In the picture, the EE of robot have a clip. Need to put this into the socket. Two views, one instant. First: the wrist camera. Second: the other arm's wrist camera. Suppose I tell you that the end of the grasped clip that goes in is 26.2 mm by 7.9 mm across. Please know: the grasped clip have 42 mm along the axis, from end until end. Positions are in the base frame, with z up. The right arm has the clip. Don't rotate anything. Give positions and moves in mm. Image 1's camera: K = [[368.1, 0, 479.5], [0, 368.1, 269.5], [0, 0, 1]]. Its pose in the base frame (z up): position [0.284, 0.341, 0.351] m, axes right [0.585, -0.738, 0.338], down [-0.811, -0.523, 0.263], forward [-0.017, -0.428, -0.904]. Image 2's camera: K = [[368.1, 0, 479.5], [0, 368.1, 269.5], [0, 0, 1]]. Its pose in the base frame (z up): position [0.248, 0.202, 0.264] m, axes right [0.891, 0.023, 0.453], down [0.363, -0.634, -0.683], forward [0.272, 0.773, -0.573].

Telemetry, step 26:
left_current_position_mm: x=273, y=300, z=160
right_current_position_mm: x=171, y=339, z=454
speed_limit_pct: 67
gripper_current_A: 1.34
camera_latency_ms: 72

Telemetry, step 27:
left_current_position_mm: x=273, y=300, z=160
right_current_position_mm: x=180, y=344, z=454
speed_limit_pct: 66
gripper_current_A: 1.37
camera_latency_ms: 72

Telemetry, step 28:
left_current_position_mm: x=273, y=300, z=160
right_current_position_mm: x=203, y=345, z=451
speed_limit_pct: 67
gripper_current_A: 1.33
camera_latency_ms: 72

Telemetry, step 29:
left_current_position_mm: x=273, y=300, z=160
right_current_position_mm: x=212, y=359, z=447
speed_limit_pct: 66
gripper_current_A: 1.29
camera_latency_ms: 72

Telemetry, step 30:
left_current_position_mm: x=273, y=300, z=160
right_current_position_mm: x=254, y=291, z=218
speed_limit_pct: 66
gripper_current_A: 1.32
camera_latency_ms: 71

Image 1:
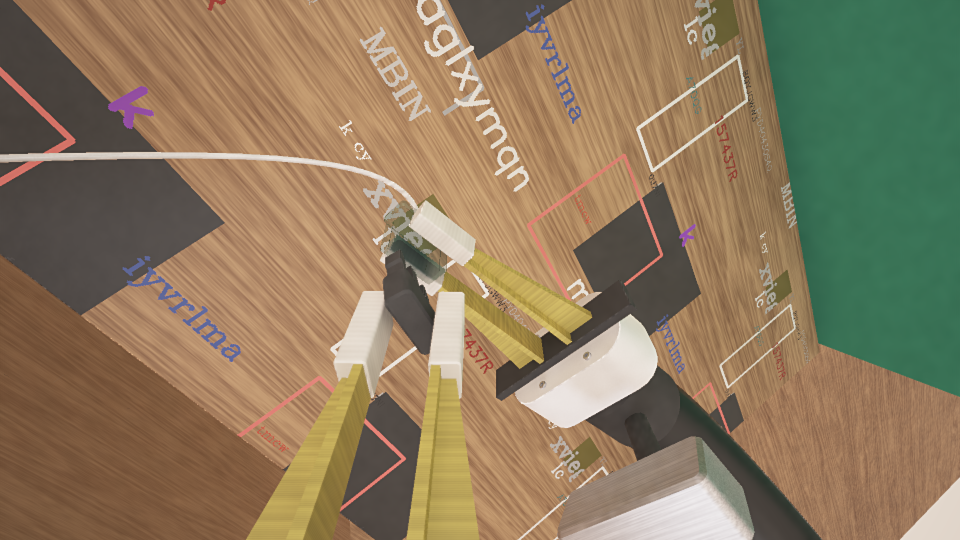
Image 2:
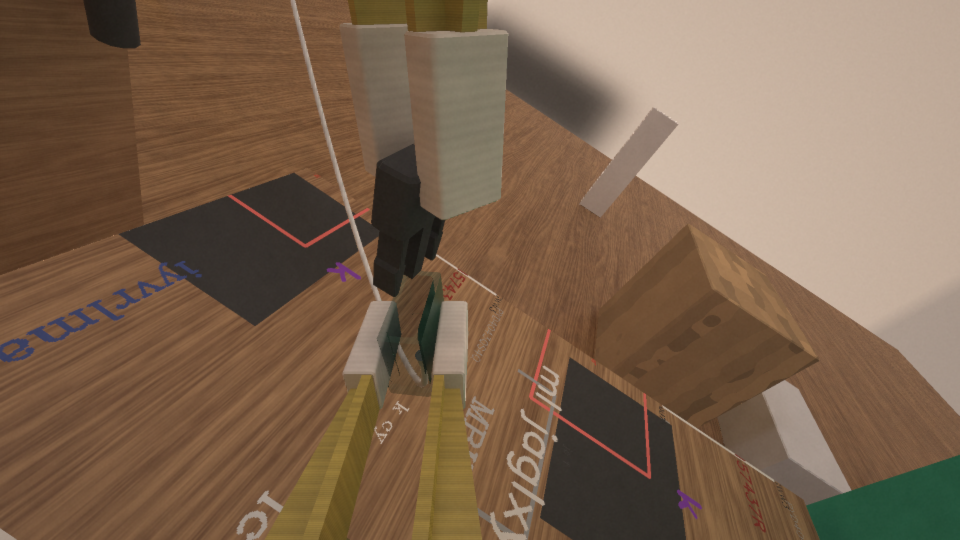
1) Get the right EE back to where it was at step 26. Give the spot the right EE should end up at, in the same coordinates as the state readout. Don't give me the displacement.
x=171, y=339, z=454
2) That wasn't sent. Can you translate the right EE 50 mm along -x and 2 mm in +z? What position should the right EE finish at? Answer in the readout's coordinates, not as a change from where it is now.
x=204, y=291, z=220
